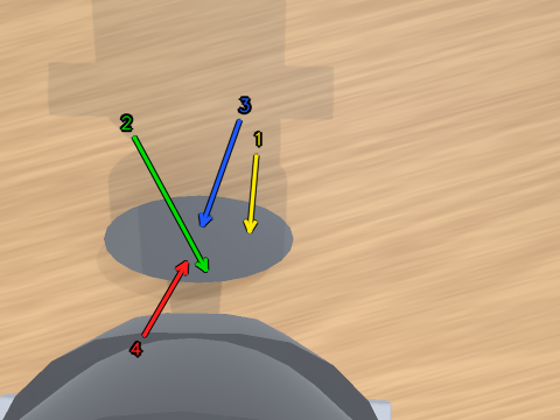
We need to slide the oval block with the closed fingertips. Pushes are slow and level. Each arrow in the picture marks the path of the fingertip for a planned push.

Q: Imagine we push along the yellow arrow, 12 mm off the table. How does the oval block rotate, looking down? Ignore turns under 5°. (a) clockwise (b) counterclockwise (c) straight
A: a
